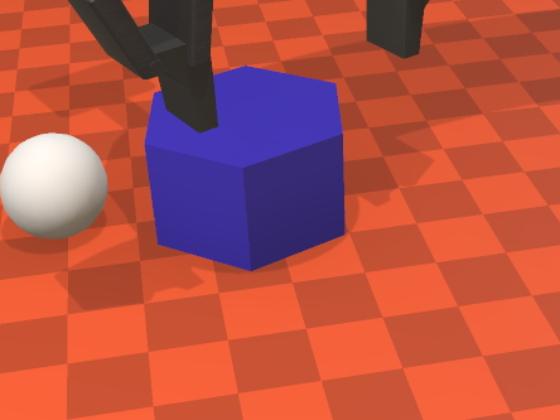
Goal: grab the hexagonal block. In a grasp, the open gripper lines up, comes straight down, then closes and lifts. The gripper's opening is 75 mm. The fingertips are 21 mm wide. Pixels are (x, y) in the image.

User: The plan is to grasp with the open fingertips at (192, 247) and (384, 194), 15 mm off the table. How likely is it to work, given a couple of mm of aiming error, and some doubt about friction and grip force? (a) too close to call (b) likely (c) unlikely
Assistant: a
